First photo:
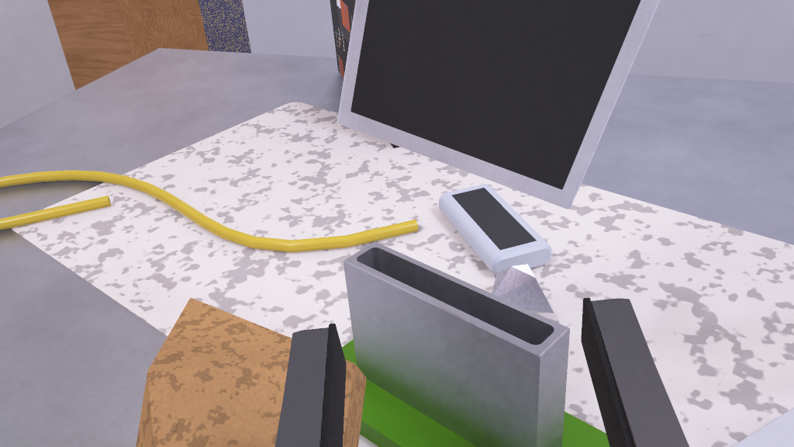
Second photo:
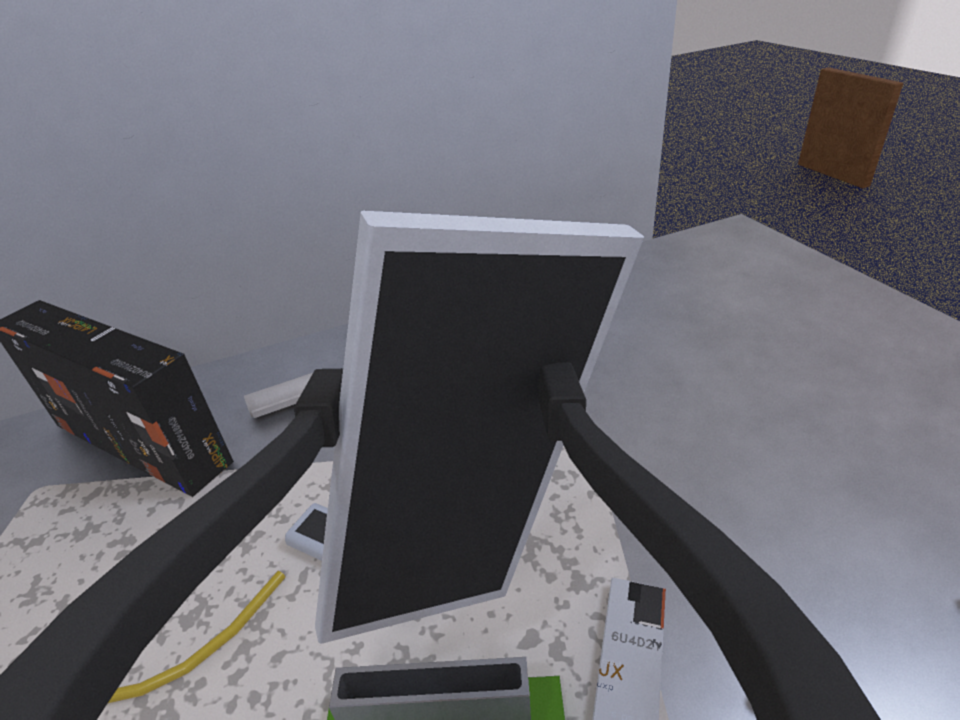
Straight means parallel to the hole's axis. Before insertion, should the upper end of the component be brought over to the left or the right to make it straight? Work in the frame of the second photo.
left
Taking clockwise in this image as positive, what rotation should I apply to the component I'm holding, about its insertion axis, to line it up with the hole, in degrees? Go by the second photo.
+22°
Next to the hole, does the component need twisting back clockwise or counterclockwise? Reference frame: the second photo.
clockwise
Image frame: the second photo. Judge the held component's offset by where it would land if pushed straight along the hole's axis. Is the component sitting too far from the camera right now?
Yes
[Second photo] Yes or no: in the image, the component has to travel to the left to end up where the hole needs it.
Yes
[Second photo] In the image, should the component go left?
Yes
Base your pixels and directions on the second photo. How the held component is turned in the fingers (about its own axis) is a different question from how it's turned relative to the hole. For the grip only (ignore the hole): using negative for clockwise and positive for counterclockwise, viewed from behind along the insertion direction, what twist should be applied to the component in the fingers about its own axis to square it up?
-22°
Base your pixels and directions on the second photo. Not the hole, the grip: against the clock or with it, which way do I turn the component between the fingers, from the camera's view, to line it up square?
with
